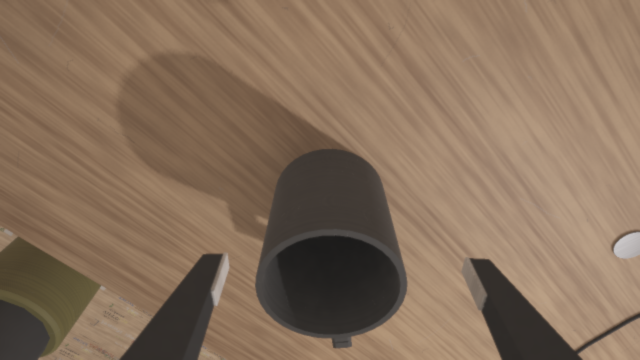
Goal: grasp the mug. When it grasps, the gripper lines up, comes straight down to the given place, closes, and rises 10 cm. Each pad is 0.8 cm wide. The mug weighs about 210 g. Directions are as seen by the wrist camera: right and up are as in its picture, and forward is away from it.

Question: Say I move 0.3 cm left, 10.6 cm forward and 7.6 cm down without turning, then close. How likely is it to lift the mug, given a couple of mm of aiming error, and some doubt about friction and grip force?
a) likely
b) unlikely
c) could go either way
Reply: b

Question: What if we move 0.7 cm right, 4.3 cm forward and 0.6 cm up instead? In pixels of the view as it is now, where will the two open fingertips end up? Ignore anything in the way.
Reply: [263, 228] and [443, 231]

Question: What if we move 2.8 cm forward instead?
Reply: [243, 246] and [439, 250]
